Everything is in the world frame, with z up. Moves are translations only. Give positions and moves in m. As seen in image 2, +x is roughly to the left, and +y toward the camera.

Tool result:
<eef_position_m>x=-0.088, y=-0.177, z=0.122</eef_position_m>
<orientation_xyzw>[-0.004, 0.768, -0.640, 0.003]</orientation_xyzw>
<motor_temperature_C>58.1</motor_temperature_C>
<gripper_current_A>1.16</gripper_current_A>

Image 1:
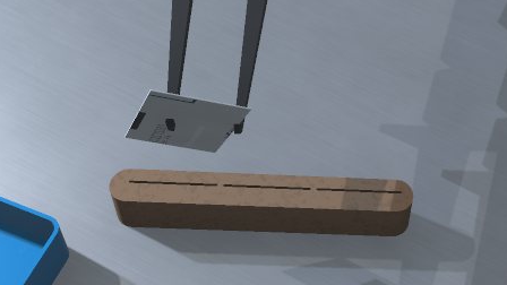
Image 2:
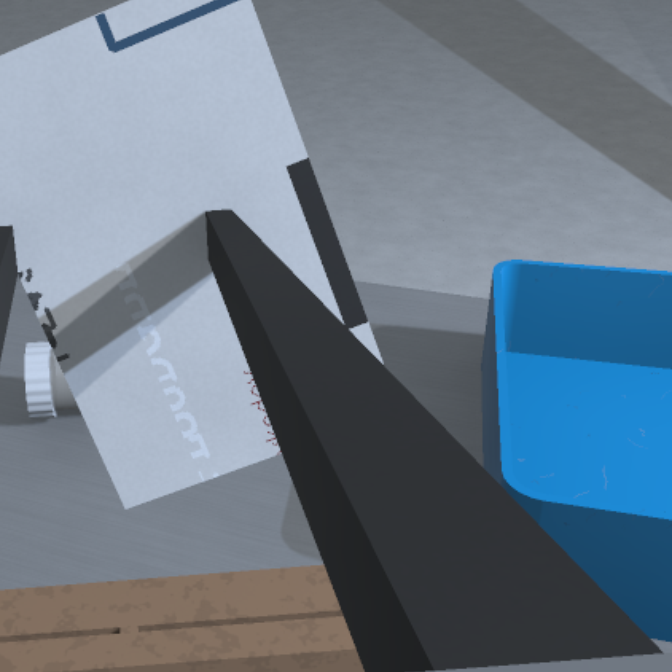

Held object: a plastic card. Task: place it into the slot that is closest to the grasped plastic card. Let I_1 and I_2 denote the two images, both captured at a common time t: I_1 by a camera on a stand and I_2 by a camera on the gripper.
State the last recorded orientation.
[-0.004, 0.768, -0.640, 0.003]
